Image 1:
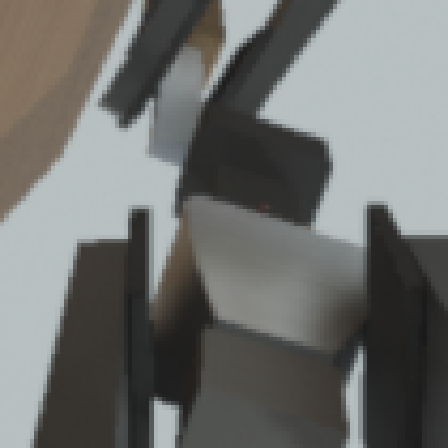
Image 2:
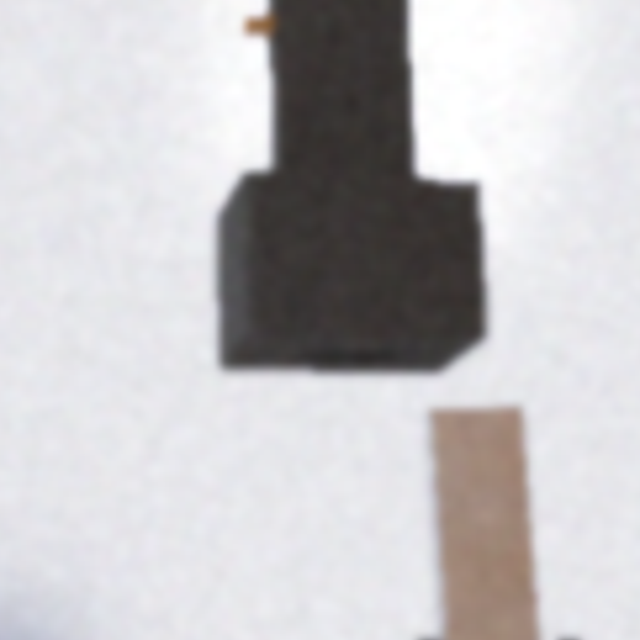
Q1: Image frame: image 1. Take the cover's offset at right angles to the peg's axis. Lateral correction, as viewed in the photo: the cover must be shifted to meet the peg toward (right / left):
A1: Left
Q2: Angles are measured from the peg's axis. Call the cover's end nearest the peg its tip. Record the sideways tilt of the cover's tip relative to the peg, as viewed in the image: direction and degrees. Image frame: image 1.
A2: Right, 1.7°
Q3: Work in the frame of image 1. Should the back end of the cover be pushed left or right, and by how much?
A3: Right, 1.7°
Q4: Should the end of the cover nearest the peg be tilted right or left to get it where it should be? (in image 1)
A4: left
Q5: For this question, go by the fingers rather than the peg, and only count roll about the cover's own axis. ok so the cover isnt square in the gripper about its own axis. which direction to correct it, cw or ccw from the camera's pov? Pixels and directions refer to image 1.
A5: ccw
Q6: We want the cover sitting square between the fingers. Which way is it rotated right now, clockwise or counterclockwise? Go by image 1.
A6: Right now it's rotated clockwise, by 18.2°.
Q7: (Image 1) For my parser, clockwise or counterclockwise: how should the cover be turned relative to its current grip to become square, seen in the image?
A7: counterclockwise
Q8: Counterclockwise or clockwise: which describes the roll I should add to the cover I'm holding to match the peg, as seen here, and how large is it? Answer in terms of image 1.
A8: Clockwise, 4.6°.
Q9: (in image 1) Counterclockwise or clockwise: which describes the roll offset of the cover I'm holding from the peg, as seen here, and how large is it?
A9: Counterclockwise, 4.6°.
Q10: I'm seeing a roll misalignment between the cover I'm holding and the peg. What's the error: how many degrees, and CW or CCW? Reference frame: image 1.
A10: 4.6° CCW
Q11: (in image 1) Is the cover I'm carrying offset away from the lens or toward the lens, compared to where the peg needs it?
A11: It's offset away from the lens.
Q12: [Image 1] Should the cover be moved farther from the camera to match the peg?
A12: No
